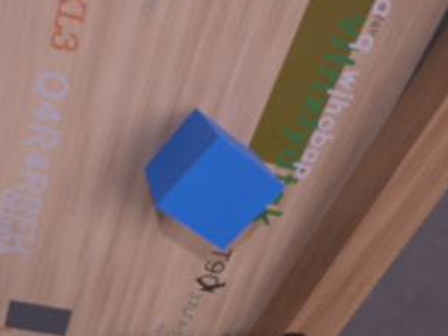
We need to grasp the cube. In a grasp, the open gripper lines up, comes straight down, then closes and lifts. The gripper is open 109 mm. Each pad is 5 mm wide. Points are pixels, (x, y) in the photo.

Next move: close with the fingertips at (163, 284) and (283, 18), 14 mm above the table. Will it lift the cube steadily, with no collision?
Yes
